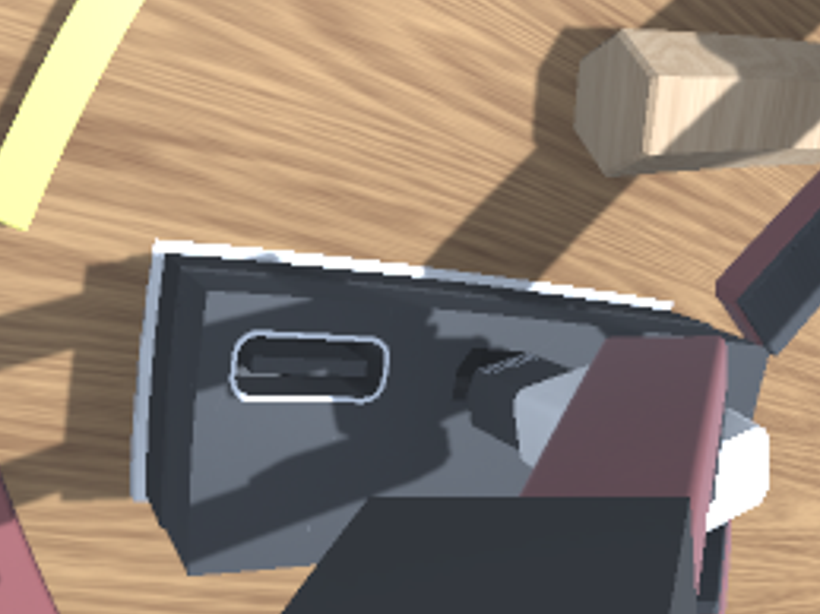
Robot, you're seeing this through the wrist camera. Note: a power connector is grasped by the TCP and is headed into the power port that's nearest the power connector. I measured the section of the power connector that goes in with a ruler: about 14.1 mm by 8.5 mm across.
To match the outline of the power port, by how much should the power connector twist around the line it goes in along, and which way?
Clockwise, 19°.

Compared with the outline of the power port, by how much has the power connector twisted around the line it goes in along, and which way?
Anticlockwise, 19°.

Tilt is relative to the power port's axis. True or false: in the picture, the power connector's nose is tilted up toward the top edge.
False

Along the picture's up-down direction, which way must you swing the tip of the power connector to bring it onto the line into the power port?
Upward
